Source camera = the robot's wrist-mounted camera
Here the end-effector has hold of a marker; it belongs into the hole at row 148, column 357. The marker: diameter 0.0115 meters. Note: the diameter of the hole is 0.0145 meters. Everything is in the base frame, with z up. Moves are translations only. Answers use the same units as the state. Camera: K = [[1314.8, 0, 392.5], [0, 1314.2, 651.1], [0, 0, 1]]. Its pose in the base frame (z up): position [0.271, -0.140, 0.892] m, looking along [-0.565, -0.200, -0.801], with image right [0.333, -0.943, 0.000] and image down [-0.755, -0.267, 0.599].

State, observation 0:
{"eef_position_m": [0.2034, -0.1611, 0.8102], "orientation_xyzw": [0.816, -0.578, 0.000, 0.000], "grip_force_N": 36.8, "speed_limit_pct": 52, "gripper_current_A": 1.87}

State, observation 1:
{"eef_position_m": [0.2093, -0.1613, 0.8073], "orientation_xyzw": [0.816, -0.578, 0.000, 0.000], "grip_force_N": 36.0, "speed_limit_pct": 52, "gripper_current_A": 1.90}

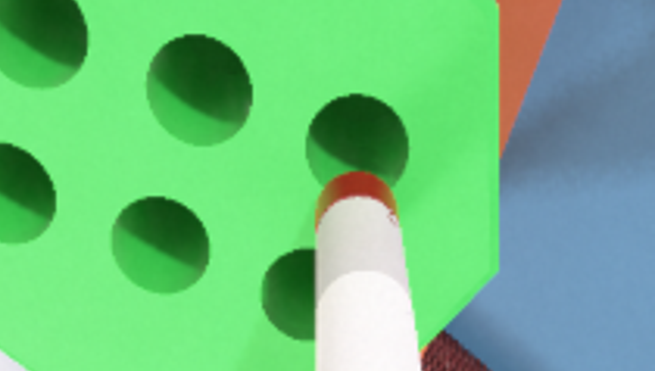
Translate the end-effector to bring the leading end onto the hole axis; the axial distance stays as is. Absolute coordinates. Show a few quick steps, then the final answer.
Now at [0.2093, -0.1613, 0.8073]
Move by [0.0075, 0.0024, 0.0000]
x: 0.2093 + 0.0075 = 0.2168
y: -0.1613 + 0.0024 = -0.1589
z: 0.8073 + 0.0000 = 0.8073
=> [0.2168, -0.1589, 0.8073]

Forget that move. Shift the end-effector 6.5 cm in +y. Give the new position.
[0.2093, -0.0963, 0.8073]
